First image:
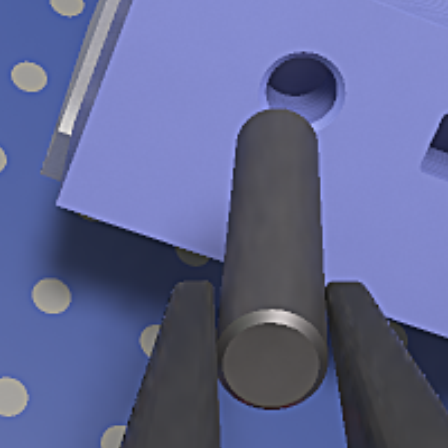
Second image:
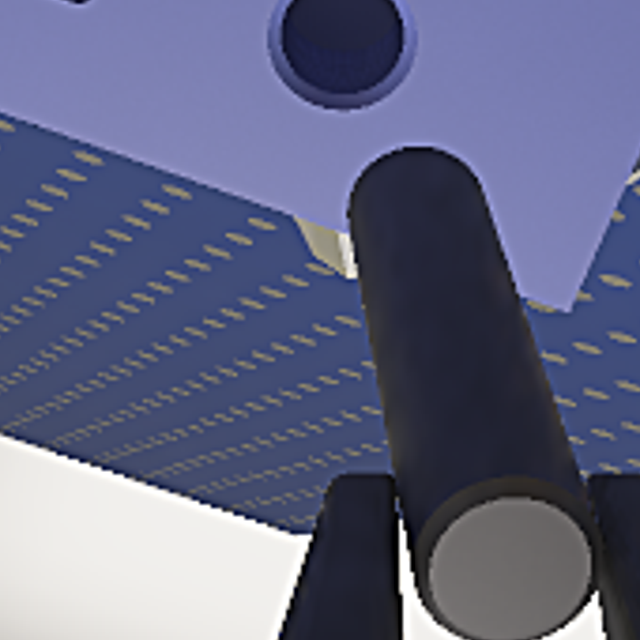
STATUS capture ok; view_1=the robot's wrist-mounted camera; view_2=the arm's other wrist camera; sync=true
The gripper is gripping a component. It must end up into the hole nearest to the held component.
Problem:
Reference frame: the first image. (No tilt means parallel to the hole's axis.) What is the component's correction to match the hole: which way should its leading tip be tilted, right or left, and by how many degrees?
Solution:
Left, 4 degrees

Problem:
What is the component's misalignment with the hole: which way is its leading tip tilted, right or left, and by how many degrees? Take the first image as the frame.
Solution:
Right, 4 degrees

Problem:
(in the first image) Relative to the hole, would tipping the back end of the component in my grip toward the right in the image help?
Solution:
Yes

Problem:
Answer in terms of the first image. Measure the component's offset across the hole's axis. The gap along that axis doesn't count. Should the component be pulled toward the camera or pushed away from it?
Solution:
pushed

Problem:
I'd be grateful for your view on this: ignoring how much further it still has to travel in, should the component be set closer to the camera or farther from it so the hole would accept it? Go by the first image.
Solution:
farther

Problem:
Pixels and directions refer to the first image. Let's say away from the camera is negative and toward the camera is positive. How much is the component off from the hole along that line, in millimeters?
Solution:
+6.3 mm

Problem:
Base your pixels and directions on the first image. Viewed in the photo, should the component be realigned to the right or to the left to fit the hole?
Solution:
Right

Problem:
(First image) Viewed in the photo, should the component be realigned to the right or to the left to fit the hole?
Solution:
Right
